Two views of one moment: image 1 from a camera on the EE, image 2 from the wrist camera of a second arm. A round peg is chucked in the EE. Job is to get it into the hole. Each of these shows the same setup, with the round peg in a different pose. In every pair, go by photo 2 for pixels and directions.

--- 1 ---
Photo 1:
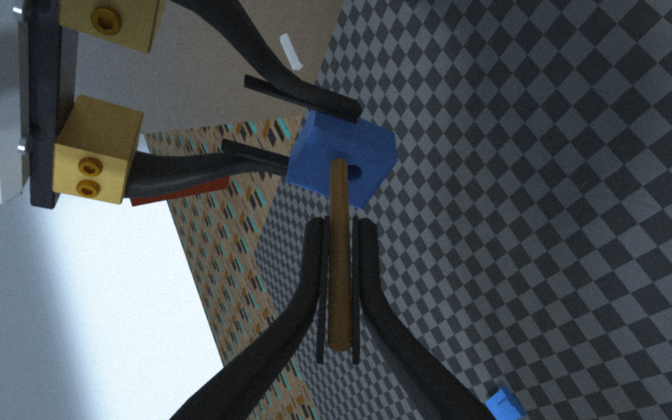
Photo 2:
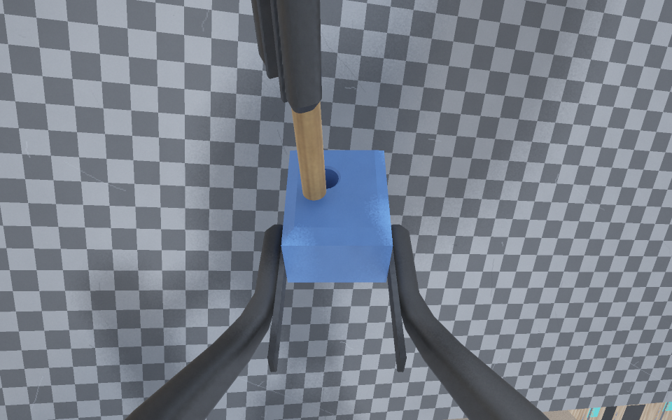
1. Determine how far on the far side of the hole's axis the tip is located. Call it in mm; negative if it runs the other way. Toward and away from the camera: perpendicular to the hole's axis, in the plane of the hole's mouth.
-4.7
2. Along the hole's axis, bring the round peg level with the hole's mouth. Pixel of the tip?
(314, 195)
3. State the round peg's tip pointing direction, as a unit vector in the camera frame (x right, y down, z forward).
[0.03, 0.63, 0.78]

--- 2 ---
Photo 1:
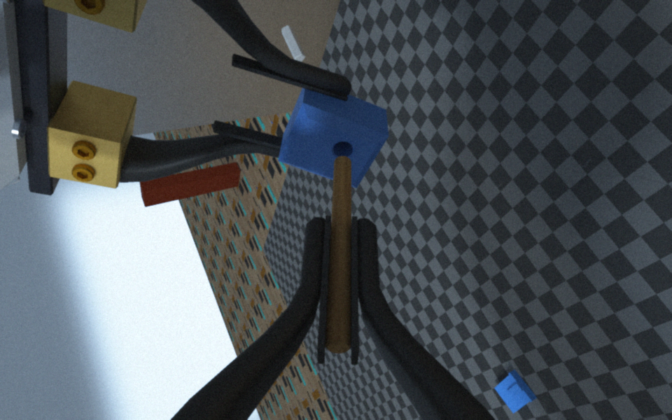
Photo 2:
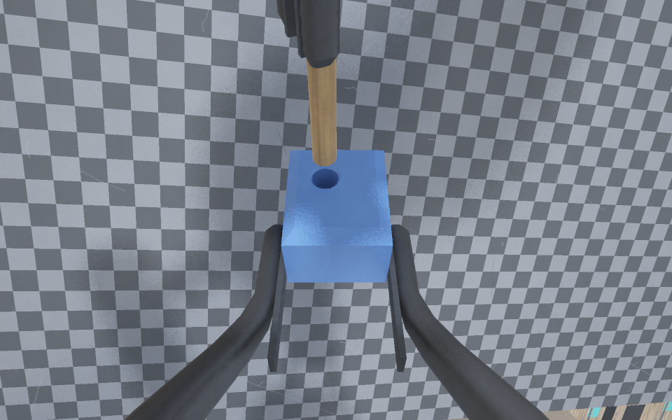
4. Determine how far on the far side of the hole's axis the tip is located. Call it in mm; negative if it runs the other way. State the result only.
0.0
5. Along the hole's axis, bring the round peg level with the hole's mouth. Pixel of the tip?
(325, 177)
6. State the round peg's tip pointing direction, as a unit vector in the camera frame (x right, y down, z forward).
[0.00, 0.61, 0.79]

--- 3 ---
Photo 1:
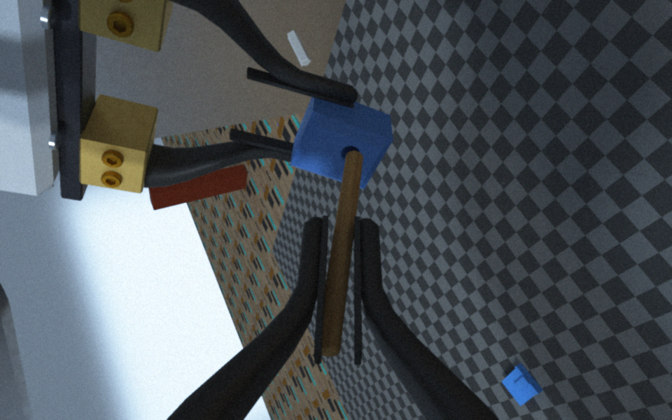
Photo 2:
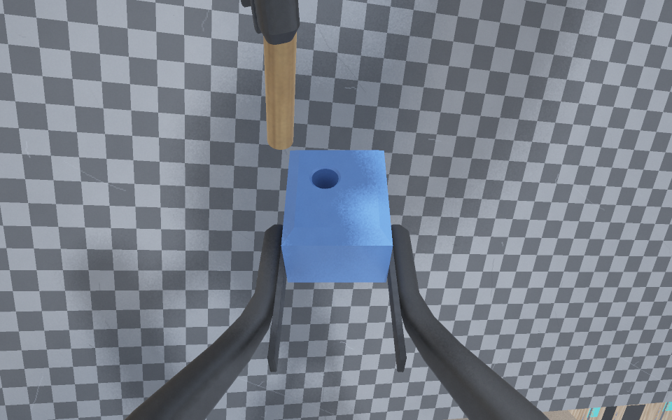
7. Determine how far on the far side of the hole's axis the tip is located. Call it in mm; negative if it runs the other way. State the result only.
-1.3
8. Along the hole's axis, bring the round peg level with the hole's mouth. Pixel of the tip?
(286, 185)
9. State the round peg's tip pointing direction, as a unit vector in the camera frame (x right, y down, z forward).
[-0.10, 0.56, 0.82]

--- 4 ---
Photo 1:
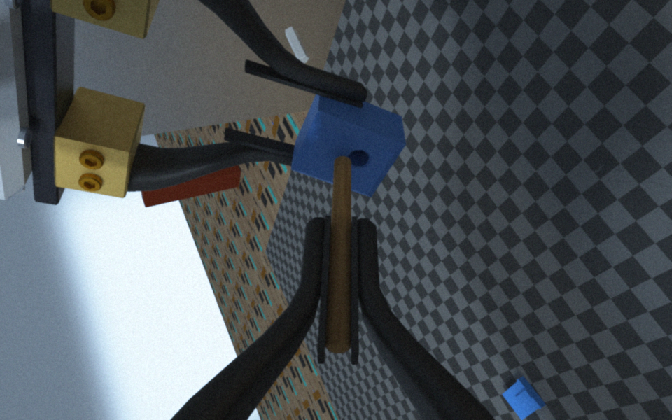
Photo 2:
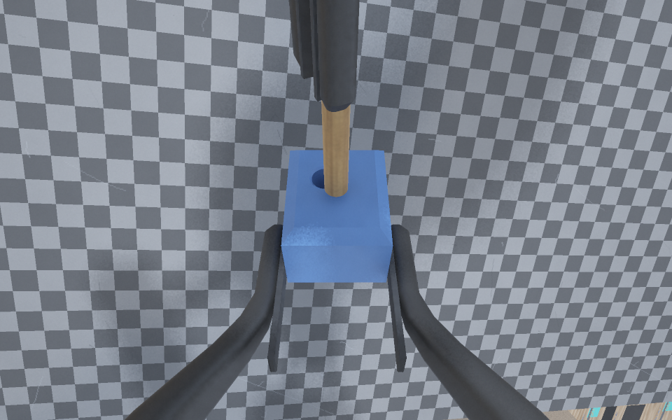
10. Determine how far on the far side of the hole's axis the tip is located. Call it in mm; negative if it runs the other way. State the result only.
-3.6
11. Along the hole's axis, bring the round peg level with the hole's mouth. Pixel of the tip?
(336, 190)
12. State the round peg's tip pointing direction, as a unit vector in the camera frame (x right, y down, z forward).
[0.00, 0.61, 0.79]
